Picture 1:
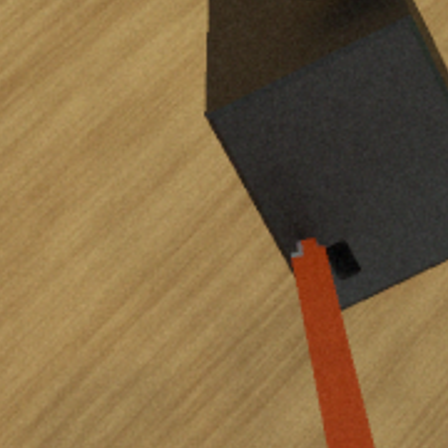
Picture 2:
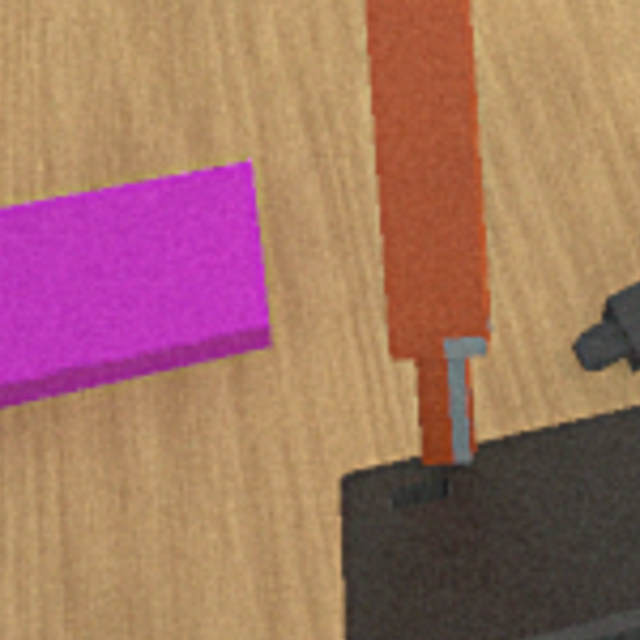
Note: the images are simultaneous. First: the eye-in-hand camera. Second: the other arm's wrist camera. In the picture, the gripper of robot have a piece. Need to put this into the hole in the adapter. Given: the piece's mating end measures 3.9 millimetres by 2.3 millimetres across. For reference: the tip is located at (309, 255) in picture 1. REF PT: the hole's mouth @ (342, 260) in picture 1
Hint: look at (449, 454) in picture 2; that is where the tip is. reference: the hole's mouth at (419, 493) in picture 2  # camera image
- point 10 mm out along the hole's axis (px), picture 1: (348, 295)
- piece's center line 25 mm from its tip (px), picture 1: (327, 335)
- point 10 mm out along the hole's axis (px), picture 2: (403, 359)
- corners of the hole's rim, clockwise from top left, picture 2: (388, 489), (447, 475), (451, 496), (390, 511)
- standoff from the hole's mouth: 0.07 cm
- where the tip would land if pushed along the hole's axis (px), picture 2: (450, 464)
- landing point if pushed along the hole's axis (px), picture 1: (309, 253)
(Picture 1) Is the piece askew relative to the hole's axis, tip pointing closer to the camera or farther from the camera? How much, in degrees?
3° farther
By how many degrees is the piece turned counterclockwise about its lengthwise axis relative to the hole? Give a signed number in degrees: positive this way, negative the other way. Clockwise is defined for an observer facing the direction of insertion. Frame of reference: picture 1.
-14
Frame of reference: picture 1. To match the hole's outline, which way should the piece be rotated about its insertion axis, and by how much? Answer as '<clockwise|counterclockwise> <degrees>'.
counterclockwise 14
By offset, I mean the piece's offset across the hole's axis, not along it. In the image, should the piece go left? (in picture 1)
No
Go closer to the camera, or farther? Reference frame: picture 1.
Farther.
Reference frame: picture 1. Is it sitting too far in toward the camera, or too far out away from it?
Too far in toward the camera
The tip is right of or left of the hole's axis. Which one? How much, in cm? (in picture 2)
0.25 cm right
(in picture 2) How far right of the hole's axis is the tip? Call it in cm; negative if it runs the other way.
0.25
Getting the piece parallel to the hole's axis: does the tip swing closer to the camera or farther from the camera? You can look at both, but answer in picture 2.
closer
